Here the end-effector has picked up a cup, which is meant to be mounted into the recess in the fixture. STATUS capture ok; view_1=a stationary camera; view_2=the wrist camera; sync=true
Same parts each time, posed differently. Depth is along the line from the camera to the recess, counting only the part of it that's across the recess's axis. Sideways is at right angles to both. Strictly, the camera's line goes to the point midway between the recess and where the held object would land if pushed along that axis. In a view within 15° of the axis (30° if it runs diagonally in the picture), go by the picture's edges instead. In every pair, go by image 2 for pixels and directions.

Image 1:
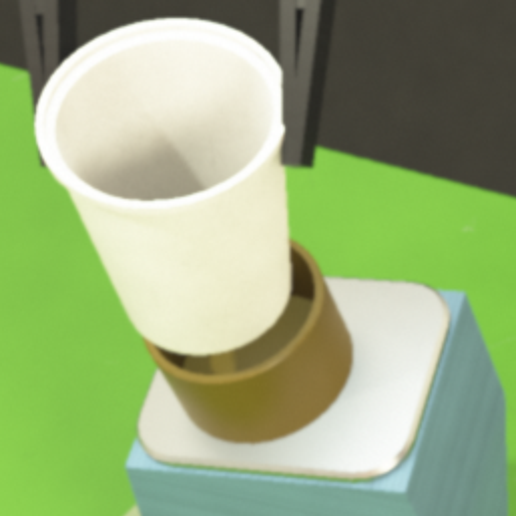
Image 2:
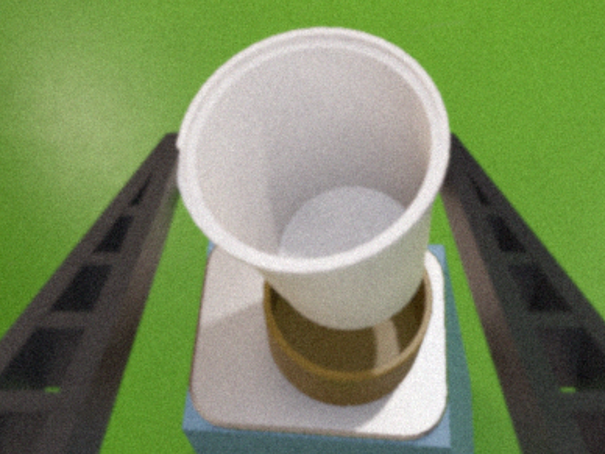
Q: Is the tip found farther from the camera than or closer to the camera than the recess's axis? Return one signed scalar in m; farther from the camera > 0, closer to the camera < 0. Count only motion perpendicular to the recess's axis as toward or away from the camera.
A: 0.004
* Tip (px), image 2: [349, 253]
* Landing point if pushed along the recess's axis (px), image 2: [347, 274]

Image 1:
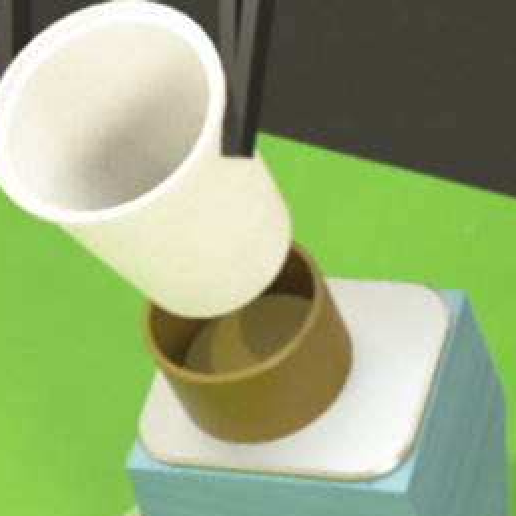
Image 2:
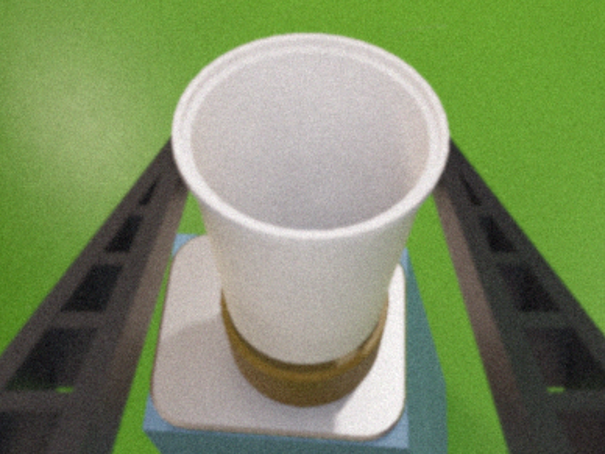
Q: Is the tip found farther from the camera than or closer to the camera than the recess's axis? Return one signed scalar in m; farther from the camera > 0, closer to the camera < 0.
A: -0.004
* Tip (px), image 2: [305, 289]
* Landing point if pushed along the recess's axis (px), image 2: [305, 313]

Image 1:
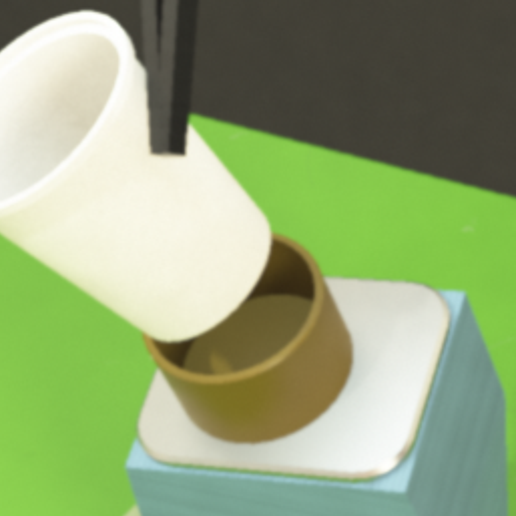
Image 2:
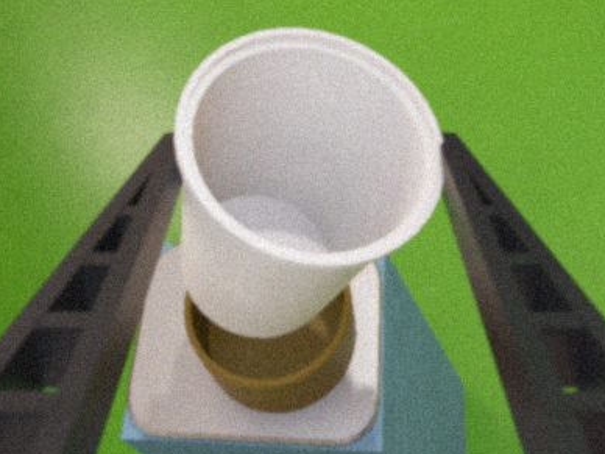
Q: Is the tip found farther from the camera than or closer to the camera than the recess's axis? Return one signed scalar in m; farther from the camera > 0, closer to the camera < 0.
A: 0.003
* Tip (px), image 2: [258, 261]
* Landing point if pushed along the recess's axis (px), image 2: [268, 287]

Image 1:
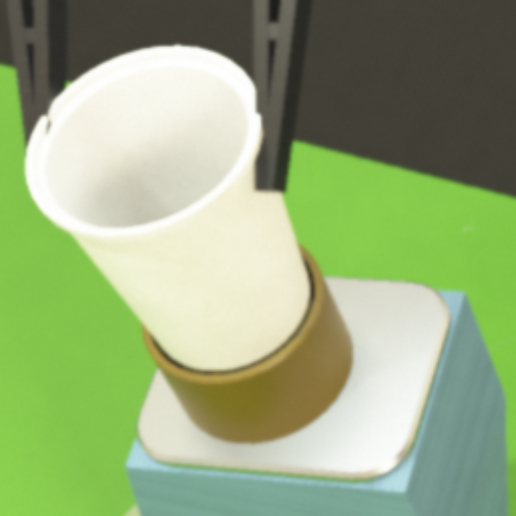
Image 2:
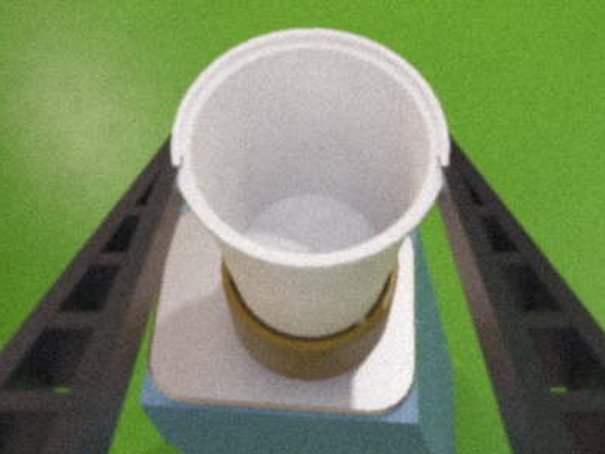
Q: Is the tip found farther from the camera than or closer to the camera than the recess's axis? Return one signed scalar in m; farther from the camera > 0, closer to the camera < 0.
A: 0.000
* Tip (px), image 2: [310, 260]
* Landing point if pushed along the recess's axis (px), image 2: [310, 261]
